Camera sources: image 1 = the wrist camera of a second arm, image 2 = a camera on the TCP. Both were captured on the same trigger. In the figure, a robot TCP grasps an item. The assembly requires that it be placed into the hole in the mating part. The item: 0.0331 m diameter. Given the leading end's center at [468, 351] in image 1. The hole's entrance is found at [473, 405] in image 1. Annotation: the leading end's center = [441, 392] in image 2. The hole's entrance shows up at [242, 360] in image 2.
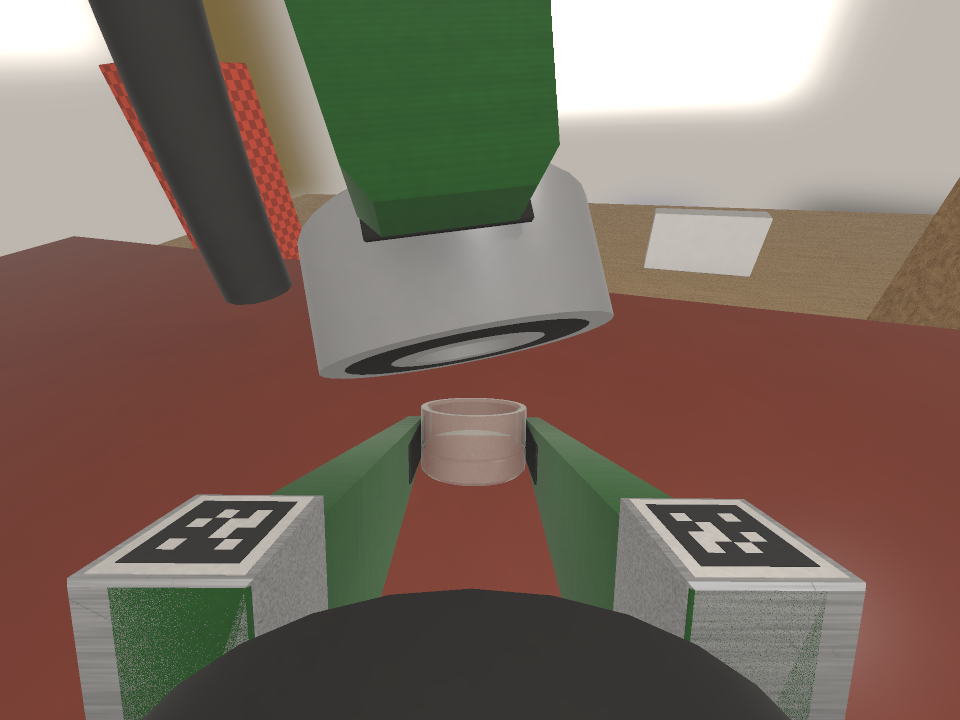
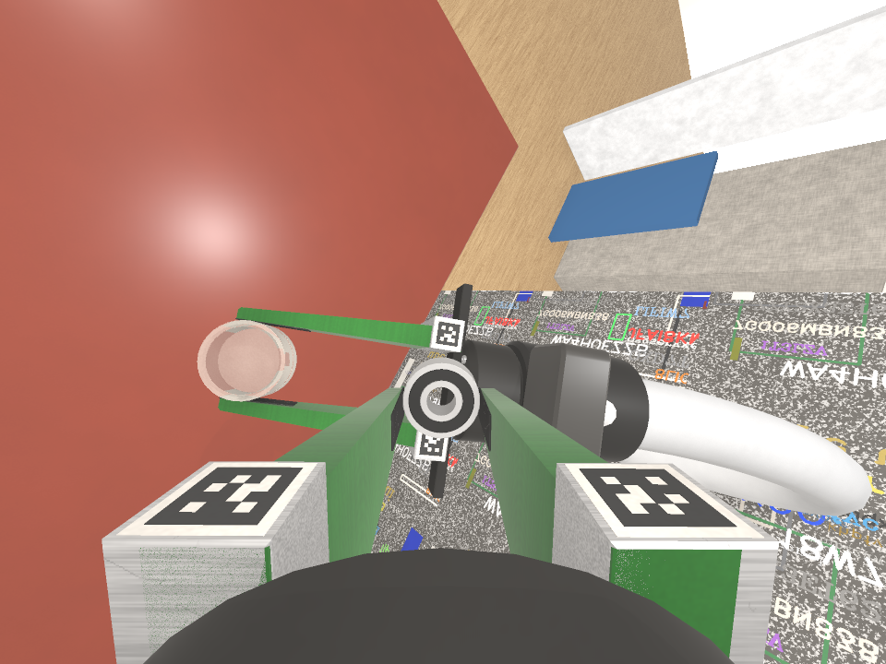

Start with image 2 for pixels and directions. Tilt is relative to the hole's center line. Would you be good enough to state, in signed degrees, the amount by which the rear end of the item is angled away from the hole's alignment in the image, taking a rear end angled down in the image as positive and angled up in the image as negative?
+10.8°

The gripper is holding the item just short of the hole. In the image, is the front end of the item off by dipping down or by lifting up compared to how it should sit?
up

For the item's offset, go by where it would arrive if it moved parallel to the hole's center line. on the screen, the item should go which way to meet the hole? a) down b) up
b

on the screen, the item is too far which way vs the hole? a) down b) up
a

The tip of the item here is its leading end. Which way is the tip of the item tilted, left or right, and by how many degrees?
Right, 9.3 degrees

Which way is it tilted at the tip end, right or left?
right
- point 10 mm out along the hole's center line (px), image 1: [474, 379]
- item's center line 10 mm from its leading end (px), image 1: [452, 270]
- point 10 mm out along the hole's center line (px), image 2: [233, 360]
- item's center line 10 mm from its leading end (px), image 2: [441, 399]
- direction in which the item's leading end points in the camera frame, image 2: [0.00, -0.12, 0.99]
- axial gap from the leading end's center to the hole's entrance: 23.5 mm
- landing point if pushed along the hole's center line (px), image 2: [434, 388]
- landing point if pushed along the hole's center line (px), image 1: [466, 543]

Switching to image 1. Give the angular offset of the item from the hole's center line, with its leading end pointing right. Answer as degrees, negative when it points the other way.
12.0

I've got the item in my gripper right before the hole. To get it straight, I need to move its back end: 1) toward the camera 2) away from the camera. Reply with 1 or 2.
1

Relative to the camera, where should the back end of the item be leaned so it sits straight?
Toward the camera
